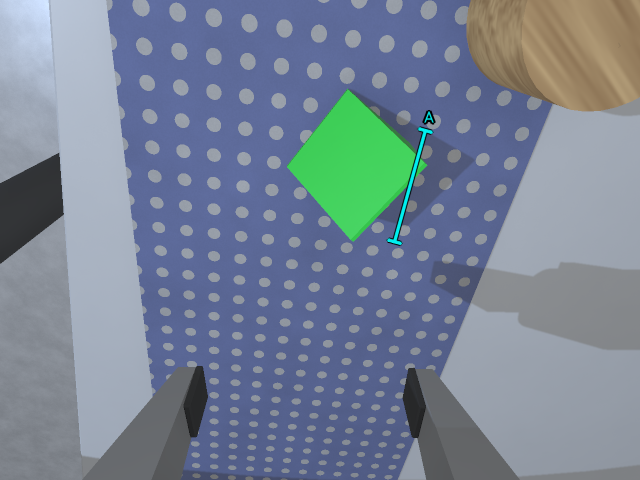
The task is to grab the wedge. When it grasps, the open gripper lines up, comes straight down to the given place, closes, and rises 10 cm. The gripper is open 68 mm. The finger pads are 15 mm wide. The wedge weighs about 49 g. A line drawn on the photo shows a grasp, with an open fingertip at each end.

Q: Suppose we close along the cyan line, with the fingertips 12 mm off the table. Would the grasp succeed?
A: No.
